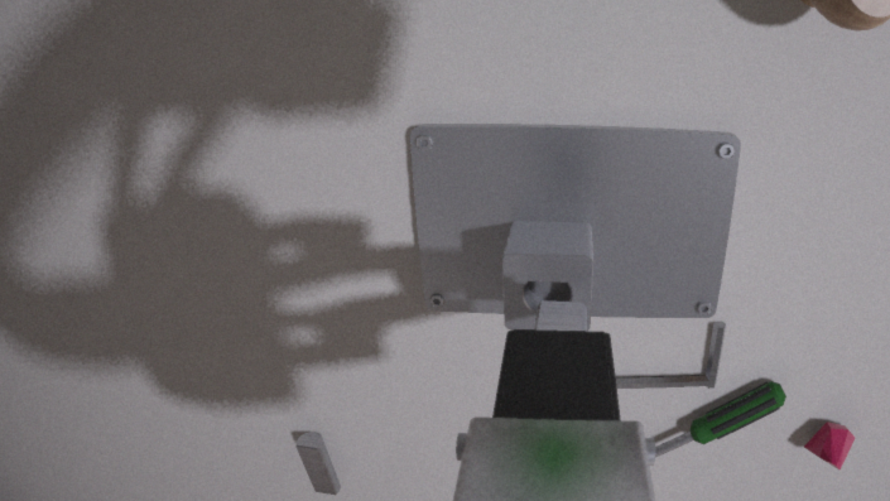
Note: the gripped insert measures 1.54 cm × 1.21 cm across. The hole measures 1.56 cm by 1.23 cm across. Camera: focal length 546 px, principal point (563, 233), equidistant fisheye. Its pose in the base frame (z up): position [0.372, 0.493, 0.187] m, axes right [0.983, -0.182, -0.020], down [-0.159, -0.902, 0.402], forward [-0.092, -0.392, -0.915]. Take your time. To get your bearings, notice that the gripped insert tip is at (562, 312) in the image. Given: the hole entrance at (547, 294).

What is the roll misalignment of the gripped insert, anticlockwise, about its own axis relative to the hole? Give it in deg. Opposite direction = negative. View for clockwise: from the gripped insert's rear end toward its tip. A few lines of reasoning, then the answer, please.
Across its tip, its midline runs from (539, 311) to (585, 313)
Matched to the hole, that would run from (539, 311) to (585, 313)
So it's rolled about 0°
Answer: 0
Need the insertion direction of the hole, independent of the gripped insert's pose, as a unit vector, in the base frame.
[0.00, 0.00, -1.00]
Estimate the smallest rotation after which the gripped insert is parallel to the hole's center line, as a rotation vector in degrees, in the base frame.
[-2, 2, 0]
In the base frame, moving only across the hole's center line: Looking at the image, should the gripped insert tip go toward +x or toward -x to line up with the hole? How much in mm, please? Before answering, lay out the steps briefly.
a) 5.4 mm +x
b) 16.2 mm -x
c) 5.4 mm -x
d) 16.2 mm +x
Move to the right ≈ -5.0 mm, along [0.97, -0.25, 0.00]
Move away from the viewer ≈ 2.2 mm, along [-0.25, -0.97, 0.00]
x: -5.0 × 0.97 + 2.2 × -0.25 = -5.4 mm
Answer: c
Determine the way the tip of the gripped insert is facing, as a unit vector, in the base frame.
[0.04, 0.04, -1.00]
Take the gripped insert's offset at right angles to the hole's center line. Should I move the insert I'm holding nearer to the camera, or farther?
I should move it farther.
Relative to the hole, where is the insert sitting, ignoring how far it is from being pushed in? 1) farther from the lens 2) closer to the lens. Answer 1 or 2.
2
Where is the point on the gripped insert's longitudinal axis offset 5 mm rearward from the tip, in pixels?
(561, 321)
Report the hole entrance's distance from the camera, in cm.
18.0 cm
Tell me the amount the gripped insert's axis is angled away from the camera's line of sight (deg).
35 deg
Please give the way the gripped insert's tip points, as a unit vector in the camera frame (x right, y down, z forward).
[0.05, -0.44, 0.89]
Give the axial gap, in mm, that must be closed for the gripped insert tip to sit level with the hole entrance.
13.8 mm
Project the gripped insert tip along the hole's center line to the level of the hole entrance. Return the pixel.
(563, 290)
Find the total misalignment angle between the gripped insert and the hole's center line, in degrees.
3 deg
